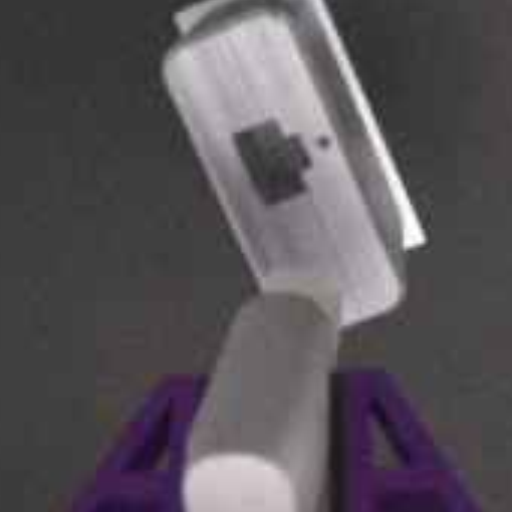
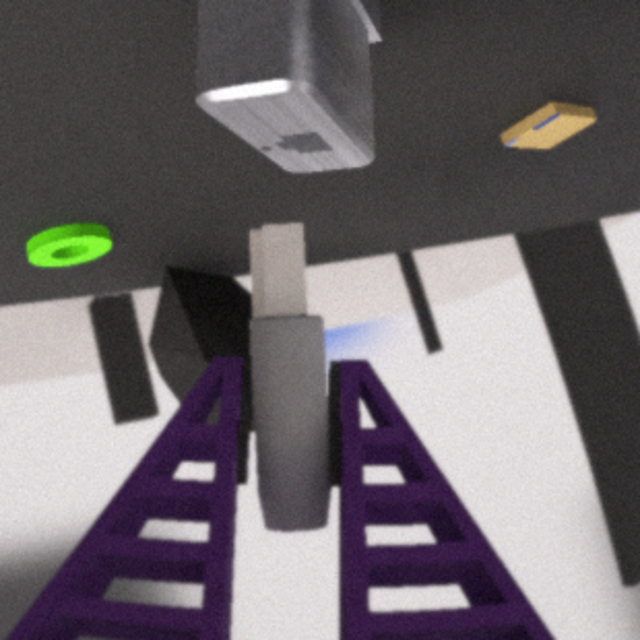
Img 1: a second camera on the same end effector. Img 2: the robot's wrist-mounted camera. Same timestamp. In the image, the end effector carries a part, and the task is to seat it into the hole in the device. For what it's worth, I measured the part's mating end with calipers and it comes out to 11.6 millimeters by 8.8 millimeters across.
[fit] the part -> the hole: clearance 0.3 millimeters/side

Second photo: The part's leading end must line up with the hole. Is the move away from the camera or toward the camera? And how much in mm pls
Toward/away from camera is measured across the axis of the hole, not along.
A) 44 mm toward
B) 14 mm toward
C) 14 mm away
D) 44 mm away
C
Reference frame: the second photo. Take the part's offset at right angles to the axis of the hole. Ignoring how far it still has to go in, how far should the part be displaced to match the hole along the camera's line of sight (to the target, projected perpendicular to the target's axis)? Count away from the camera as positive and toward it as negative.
+14 mm
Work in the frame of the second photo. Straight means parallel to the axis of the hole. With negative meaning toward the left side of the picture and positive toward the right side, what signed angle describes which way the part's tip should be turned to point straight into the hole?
+2°
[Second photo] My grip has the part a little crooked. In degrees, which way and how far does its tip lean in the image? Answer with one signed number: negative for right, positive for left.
2°
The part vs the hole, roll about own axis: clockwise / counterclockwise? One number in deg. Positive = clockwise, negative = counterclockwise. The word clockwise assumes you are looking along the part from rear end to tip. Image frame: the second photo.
19
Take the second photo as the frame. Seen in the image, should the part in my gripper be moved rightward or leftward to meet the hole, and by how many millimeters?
Rightward, 5 mm
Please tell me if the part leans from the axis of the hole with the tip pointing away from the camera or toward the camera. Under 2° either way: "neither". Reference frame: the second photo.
neither
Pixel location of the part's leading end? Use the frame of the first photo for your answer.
(299, 307)
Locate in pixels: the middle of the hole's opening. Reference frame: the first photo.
(269, 163)
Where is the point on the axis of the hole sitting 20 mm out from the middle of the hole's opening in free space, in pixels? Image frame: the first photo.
(254, 208)
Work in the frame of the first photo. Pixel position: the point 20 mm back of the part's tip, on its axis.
(280, 378)
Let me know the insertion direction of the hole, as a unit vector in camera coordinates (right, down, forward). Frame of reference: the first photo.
[0.11, -0.24, 0.96]
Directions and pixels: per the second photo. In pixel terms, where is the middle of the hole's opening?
(307, 143)
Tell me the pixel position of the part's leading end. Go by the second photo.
(282, 230)
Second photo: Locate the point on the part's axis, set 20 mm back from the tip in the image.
(288, 349)
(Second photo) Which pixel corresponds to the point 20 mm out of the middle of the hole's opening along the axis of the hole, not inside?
(309, 245)
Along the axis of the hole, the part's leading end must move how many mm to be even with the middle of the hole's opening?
20 mm
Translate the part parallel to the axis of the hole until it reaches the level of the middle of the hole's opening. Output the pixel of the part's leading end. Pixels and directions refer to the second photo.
(281, 119)
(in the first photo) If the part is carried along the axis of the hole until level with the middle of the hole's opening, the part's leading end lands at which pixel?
(309, 253)
